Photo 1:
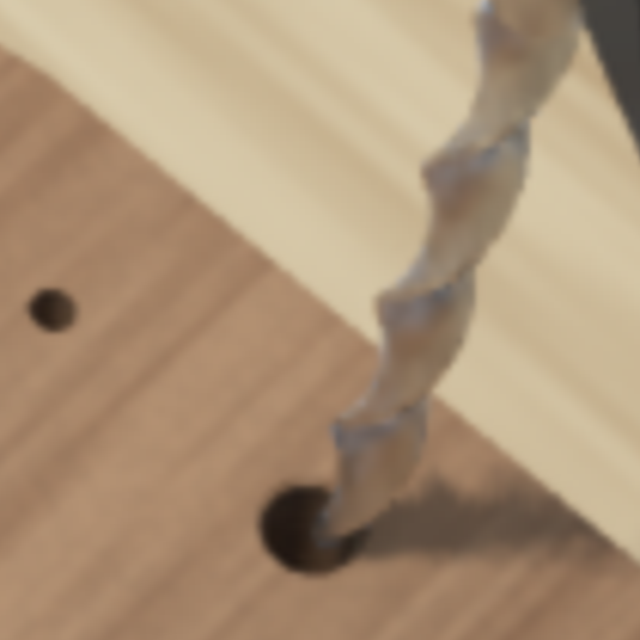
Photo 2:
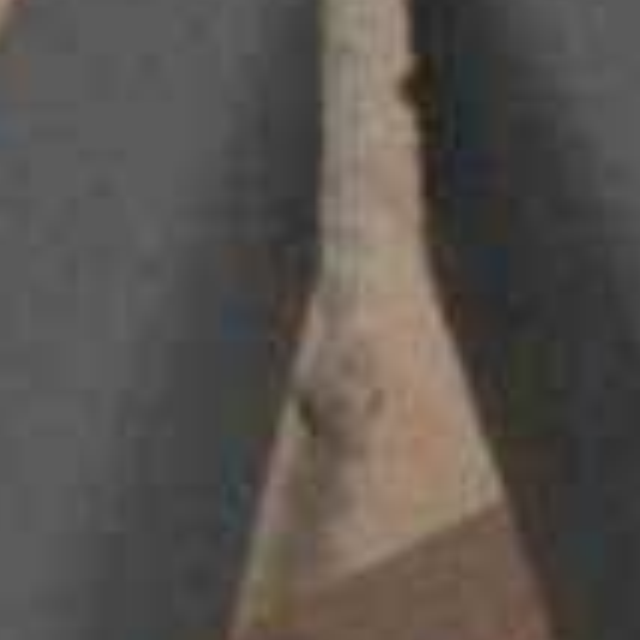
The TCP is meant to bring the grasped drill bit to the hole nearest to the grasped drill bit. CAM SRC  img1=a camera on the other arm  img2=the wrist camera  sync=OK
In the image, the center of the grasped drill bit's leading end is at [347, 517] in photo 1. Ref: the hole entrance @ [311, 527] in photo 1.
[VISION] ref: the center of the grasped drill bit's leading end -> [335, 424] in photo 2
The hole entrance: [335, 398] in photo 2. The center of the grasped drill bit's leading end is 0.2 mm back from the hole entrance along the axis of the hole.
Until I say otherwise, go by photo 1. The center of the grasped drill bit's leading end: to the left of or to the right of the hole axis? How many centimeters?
right, 0.12 cm
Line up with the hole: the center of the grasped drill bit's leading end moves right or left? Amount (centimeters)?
left, 0.12 cm
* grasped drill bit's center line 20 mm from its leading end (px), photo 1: [446, 245]
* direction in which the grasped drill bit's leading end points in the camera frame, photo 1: [-0.18, 0.47, 0.87]
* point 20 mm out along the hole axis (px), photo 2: [345, 142]
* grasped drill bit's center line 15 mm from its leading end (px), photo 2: [342, 236]
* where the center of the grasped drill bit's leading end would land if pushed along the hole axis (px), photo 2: [335, 426]
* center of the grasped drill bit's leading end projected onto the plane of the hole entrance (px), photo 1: [346, 519]
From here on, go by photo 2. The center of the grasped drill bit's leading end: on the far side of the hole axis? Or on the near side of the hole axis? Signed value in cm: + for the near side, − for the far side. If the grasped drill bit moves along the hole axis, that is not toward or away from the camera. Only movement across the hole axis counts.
0.15
